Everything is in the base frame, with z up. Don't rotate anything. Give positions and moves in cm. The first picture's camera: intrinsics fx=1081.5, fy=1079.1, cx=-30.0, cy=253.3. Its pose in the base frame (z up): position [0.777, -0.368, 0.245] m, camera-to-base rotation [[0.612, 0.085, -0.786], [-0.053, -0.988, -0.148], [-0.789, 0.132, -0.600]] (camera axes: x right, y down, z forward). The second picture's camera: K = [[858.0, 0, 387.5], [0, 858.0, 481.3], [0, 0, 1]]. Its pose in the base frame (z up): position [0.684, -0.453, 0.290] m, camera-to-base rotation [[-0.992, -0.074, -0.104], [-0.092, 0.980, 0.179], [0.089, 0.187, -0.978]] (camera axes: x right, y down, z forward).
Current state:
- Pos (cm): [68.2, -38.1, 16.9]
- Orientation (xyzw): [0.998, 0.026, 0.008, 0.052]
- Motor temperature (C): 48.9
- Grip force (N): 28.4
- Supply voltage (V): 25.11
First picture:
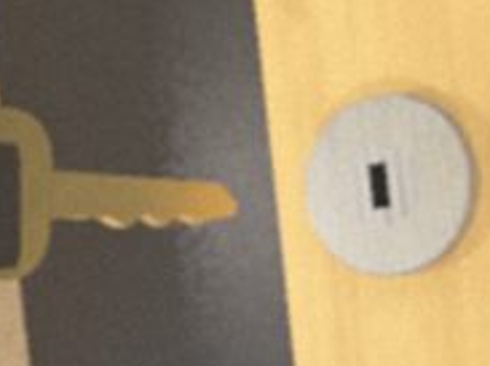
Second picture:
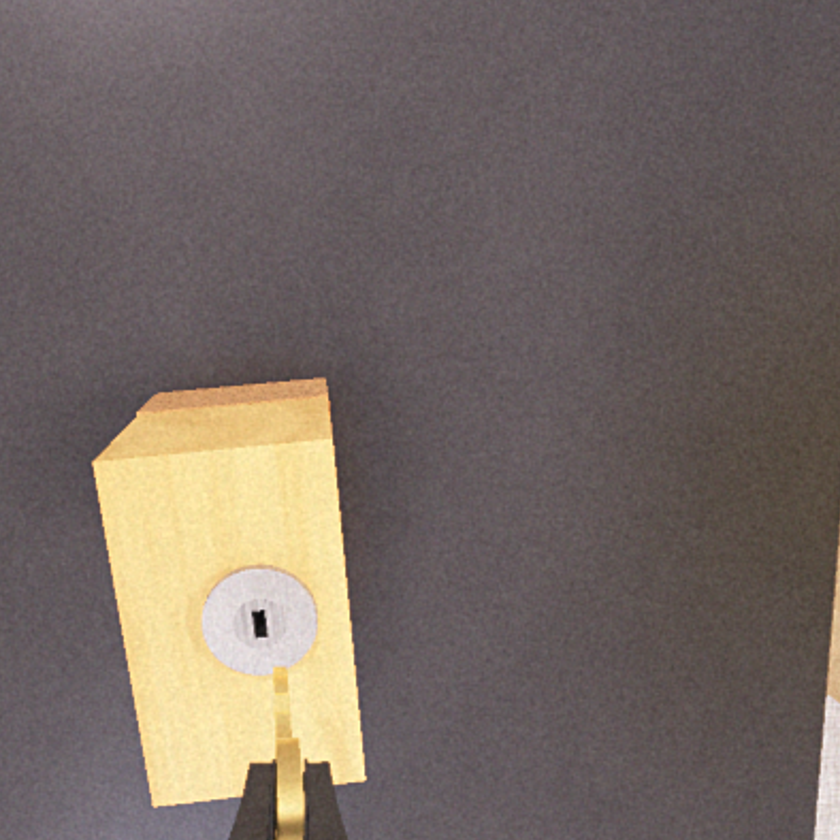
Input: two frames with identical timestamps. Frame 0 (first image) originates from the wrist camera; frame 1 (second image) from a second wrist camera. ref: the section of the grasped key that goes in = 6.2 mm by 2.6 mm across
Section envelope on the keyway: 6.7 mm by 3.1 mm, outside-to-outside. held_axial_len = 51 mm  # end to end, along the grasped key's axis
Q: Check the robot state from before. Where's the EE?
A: [68.2, -38.1, 16.9]
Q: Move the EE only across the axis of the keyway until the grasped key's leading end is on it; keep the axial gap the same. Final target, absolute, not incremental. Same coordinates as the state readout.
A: [68.7, -37.8, 16.9]
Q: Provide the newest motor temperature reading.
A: 48.9 C
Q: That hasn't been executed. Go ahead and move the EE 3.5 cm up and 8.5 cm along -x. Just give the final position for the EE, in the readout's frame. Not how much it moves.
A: [59.7, -38.1, 20.4]
